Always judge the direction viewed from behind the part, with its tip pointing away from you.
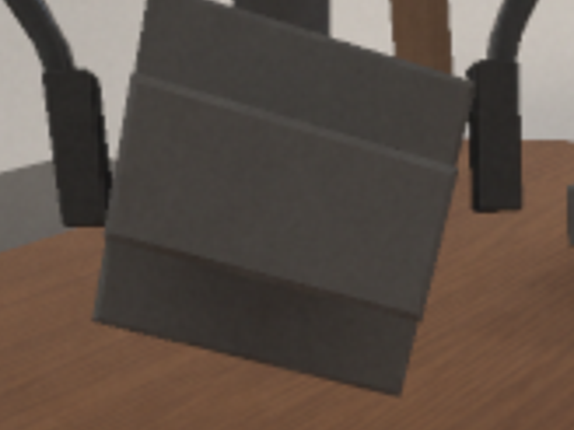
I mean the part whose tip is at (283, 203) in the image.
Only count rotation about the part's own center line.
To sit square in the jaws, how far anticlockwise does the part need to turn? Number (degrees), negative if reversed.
-17
